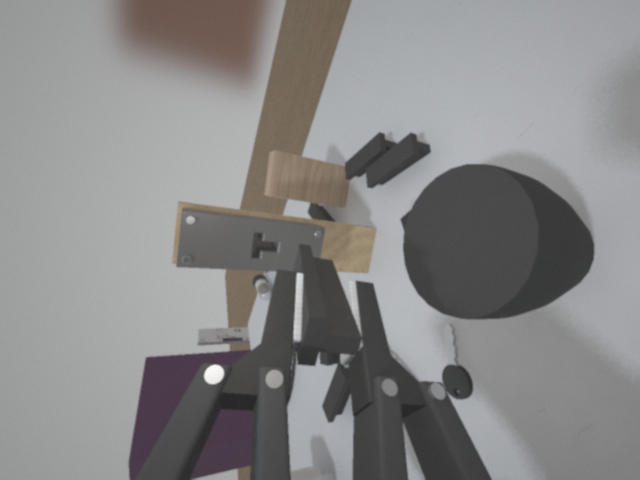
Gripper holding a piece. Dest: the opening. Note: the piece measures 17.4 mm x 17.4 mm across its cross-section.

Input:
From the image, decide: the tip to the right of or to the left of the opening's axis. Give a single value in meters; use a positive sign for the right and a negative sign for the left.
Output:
0.0050
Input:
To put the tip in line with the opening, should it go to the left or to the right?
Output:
left
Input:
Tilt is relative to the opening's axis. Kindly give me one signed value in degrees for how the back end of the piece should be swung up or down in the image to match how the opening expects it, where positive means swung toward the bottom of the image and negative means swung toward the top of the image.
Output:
-9°
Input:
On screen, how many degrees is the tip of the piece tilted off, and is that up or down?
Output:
9°, up
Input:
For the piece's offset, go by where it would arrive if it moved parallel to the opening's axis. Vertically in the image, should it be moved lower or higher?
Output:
Lower
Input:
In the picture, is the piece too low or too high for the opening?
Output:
It's too high in the picture.
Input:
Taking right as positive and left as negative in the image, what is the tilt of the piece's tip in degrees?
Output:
17°
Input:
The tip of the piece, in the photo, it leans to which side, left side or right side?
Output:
right
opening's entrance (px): x=266, y=246
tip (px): x=313, y=263
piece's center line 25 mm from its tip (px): x=319, y=290
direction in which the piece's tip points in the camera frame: [-0.12, -0.36, 0.93]
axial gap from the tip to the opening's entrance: 0.0733 m
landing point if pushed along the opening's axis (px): x=272, y=236
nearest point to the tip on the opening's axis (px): x=303, y=278
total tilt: 19 degrees
